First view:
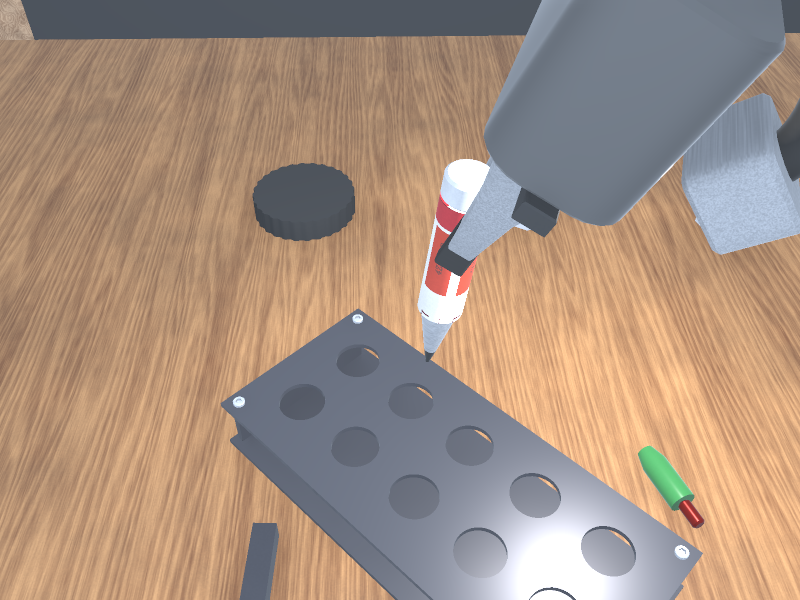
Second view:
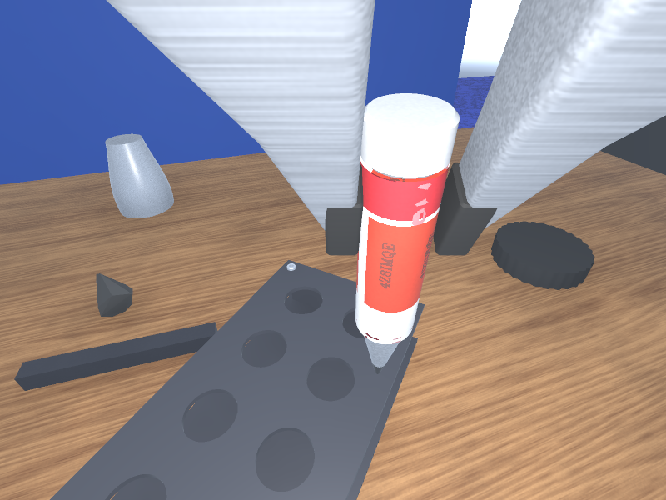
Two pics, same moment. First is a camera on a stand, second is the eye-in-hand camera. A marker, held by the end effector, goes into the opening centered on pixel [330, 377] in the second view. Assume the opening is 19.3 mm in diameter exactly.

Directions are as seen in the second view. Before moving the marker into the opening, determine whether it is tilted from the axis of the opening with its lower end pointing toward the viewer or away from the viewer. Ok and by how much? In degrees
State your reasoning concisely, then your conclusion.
If it were straight, the marker would be seen about 35° from end-on
It's seen about 27° from end-on
Its top leans 35 - 27 = 8° toward the viewer, so its lower end points away from the viewer
So: Away, 8°
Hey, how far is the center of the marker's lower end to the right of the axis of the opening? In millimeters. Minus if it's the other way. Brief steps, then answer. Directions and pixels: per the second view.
Lower end at [377, 371], opening at [330, 377]
Gap along the axis ≈ 6.7 mm
Pushed straight in, it lands at [376, 381]
Its miss has a component of 45.8 px to the right
Scale that way ≈ 2.54 px/mm
Offset = 45.8 / 2.54 = 18.0 mm
So: +18.0
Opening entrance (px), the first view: [411, 400]
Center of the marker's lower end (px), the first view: [427, 360]
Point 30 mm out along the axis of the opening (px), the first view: [412, 352]
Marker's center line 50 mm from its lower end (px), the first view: [446, 279]
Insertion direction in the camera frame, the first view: [-0.01, 0.72, 0.69]
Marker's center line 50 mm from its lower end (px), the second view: [388, 286]
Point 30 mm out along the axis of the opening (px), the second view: [329, 326]
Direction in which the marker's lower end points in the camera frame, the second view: [0.02, 0.74, 0.67]
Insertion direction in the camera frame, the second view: [0.00, 0.82, 0.57]
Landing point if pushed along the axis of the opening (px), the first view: [426, 370]
